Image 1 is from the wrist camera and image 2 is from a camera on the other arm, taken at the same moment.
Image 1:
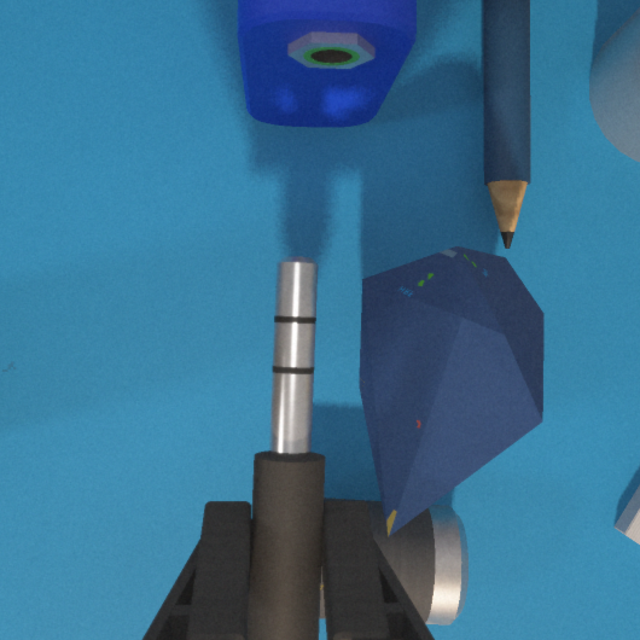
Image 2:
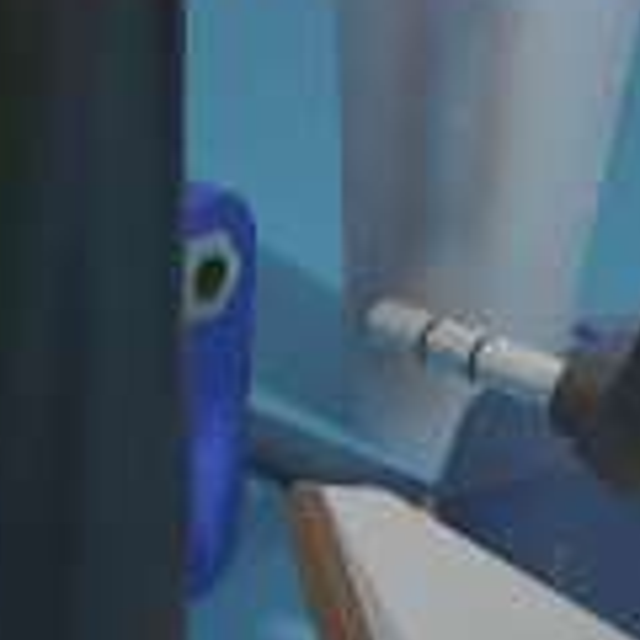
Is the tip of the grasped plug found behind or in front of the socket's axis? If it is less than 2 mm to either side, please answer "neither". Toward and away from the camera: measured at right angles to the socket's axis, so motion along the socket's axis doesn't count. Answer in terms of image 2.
in front
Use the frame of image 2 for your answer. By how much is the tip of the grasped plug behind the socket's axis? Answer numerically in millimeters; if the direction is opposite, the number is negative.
-7
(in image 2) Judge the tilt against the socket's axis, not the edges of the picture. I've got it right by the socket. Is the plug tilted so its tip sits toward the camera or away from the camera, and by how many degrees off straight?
Tip away from the camera, 1.5°
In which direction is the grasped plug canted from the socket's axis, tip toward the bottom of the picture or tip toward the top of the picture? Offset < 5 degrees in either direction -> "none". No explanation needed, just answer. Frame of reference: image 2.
none
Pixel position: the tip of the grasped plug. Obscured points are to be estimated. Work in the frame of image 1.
[297, 257]
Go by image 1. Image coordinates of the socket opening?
[331, 56]
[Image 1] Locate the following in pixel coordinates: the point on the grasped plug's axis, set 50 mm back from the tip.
[284, 591]
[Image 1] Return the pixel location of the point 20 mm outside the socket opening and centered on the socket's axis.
[329, 178]
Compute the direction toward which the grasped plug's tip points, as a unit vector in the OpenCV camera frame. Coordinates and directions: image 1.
[0.04, -1.00, 0.06]
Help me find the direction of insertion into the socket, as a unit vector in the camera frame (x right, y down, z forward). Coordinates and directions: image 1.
[0.02, -1.00, 0.04]
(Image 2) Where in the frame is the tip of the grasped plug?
[377, 320]
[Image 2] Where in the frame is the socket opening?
[209, 279]
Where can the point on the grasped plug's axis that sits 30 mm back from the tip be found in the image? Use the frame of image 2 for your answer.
[574, 393]
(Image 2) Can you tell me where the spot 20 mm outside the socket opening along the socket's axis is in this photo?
[318, 320]
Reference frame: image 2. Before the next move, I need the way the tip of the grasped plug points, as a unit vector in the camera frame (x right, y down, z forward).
[-0.66, -0.26, 0.71]
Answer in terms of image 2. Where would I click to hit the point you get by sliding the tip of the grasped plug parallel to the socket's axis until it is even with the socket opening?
[187, 250]
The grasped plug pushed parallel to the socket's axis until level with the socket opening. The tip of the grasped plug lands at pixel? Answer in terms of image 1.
[301, 42]
